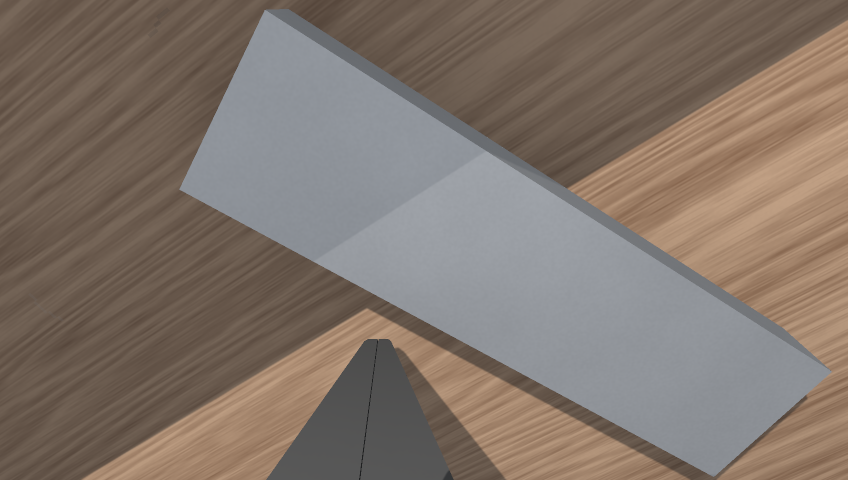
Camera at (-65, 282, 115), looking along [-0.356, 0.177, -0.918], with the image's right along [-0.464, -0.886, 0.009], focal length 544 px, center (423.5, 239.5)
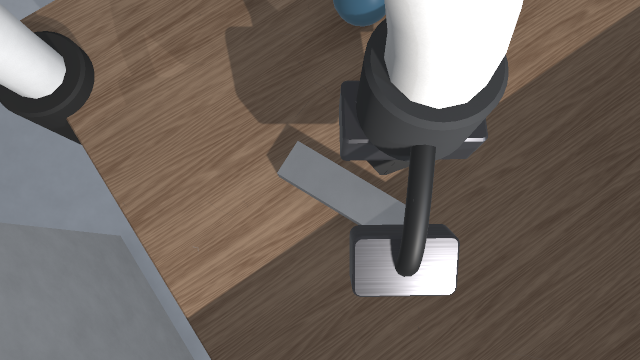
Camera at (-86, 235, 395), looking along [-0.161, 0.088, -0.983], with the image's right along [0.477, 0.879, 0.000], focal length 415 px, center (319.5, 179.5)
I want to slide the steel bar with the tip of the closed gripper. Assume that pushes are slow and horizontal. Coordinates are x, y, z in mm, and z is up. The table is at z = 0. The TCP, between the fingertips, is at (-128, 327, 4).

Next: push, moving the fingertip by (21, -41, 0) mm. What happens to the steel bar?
It slides, and turns clockwise by about 25° (seen from above).

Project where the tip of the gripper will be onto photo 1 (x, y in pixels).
(496, 198)

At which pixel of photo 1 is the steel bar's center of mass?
(524, 268)
